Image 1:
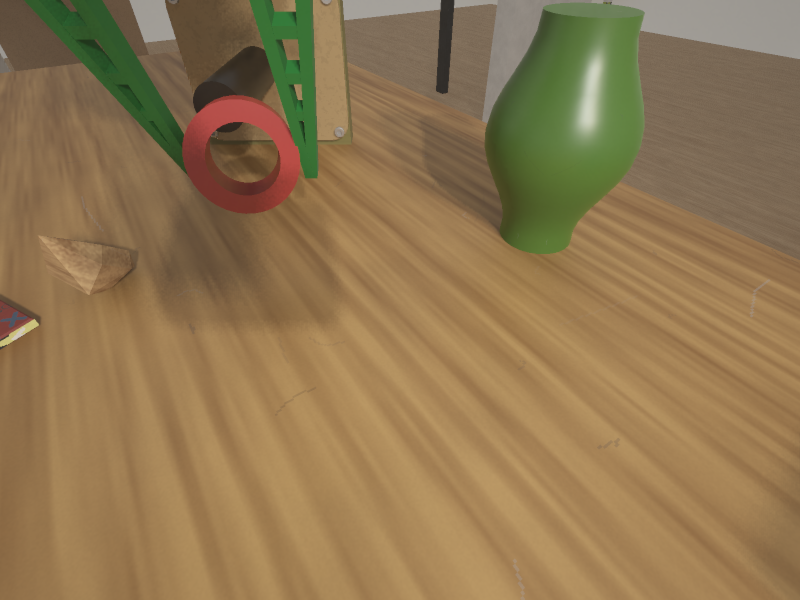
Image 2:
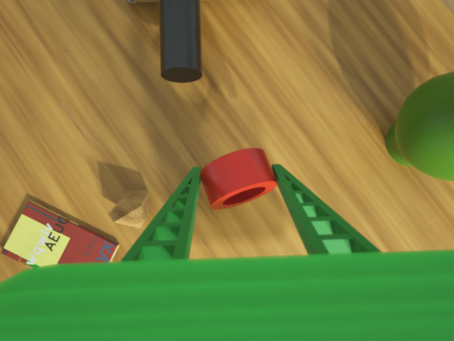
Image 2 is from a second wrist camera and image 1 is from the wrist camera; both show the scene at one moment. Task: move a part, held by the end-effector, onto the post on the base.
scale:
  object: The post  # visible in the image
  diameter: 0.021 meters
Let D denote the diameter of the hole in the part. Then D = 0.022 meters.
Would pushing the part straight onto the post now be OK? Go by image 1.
No. Swing the part's back end 17° left and 12° down in the image, pivoting on its leading end. Move the part 24.1 mm left and 0.9 mm down in the image. Then slide it straight on.
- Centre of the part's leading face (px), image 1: (244,150)
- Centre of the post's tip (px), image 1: (218,107)
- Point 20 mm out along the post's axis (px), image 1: (202,125)
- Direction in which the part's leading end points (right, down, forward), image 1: [-0.29, -0.48, 0.83]
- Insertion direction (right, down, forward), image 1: [0.00, -0.68, 0.74]
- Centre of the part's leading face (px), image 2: (232,164)
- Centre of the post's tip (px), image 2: (181,75)
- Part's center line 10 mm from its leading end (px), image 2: (239,182)
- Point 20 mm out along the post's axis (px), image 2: (182,114)
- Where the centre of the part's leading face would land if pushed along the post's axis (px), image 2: (229,73)
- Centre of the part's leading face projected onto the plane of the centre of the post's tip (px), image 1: (274,105)
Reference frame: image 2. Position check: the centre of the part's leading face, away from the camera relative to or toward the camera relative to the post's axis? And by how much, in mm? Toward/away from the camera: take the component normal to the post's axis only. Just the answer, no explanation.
Toward, 2.0 mm
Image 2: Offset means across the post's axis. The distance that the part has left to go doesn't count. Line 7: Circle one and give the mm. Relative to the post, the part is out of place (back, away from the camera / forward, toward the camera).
Forward, toward the camera, 2.0 mm
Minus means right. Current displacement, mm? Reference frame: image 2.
-24.0 mm
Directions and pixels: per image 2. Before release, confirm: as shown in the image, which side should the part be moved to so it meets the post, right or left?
Left
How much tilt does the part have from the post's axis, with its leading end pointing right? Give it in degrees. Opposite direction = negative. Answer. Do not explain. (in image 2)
-16
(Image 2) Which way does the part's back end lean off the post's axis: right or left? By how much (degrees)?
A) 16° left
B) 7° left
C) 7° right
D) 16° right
D
